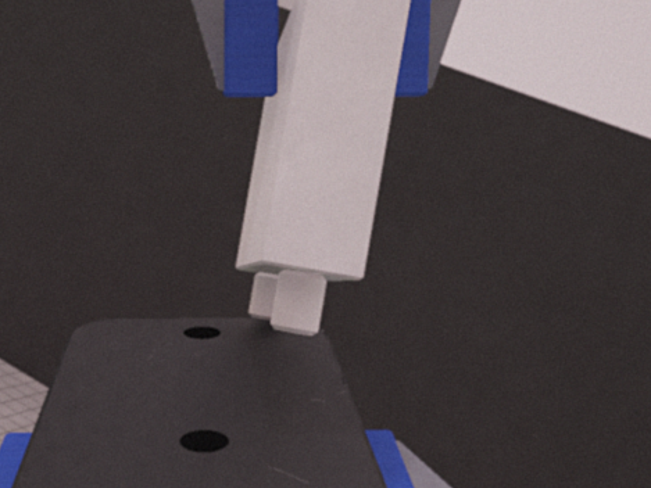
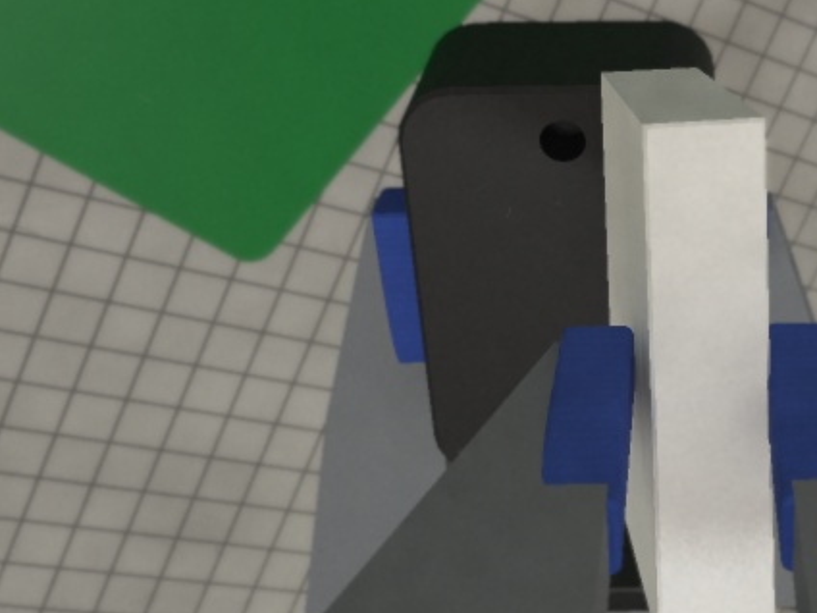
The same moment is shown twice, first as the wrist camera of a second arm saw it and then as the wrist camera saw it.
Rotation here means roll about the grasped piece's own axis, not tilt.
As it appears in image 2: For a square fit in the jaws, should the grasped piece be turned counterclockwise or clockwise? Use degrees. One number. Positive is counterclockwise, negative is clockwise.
-1
